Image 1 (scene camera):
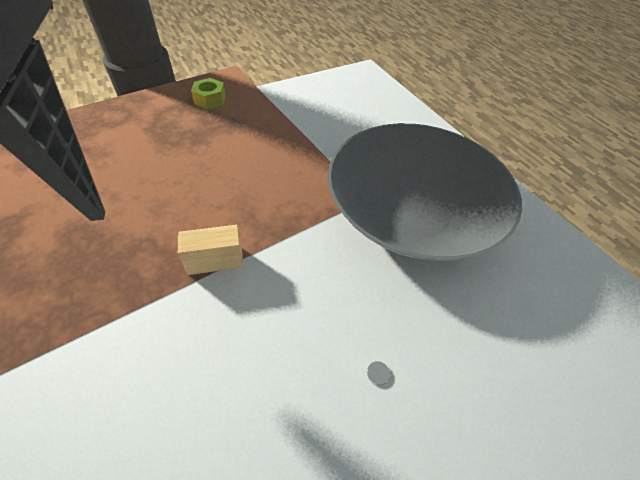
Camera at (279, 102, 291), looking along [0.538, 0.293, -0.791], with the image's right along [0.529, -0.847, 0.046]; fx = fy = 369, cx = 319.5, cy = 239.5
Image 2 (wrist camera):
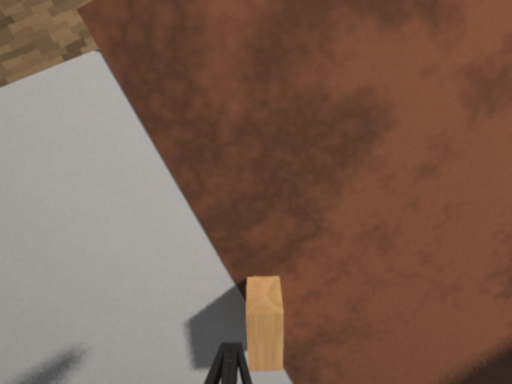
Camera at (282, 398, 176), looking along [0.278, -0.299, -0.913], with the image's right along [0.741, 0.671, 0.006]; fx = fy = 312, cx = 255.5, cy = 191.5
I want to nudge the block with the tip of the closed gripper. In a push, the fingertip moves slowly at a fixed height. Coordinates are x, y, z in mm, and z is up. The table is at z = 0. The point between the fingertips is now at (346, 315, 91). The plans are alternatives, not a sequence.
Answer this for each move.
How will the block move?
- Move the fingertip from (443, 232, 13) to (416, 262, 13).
It slides along with almost no turn.
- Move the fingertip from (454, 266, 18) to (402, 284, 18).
It slides along with almost no turn.
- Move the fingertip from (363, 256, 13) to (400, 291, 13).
It slides, and turns clockwise by about 50° (seen from above).
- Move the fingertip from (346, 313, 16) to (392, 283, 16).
It slides along with almost no turn.
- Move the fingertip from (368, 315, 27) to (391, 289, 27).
It slides along with almost no turn.
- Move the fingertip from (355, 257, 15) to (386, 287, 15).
It slides, and turns clockwise by about 25° (seen from above).
